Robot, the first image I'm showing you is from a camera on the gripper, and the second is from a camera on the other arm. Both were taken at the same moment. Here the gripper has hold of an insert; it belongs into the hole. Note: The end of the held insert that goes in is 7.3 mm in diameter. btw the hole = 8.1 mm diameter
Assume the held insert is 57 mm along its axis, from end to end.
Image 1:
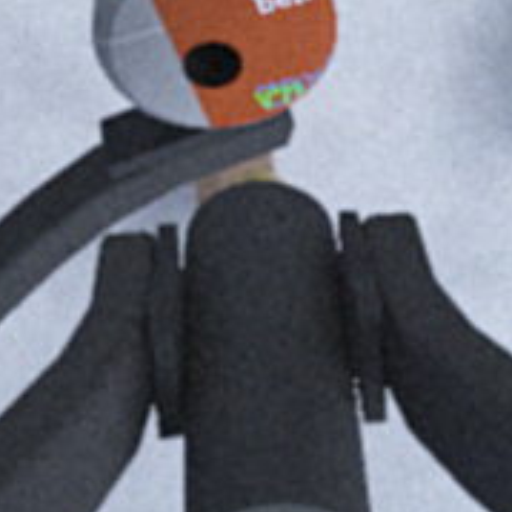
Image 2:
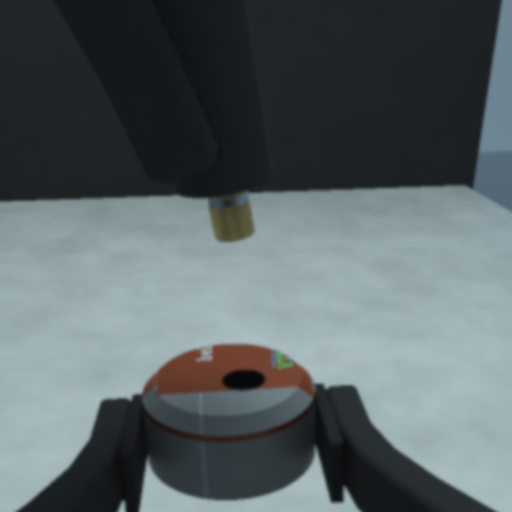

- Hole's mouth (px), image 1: (212,65)
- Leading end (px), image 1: (257,192)
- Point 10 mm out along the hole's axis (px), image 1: (214,115)
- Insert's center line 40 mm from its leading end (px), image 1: (272,435)
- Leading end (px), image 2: (234,235)
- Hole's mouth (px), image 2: (243,379)
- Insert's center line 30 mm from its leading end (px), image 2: (202,60)
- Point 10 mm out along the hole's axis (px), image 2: (241,330)
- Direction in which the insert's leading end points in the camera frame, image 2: [0.17, 0.90, 0.41]
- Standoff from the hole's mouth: 26 mm
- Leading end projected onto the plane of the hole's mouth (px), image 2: (241,367)
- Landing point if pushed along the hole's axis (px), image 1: (247,53)

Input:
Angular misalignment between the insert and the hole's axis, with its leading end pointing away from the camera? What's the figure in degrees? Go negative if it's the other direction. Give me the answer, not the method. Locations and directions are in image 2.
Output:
-2

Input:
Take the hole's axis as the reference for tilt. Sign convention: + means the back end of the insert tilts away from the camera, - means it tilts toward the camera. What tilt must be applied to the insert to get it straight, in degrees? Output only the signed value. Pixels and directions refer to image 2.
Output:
-2

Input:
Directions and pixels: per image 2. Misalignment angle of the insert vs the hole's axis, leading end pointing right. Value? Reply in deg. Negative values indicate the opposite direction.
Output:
+7

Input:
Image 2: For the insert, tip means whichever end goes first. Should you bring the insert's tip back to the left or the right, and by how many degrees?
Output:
The left, 7°

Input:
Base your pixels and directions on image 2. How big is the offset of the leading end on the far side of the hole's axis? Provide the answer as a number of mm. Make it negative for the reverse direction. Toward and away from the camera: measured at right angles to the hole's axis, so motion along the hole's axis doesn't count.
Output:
+5

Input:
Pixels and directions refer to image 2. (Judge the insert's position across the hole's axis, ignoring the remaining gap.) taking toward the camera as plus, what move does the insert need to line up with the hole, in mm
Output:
+5 mm

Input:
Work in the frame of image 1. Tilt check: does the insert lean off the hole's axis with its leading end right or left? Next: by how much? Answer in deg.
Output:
0°
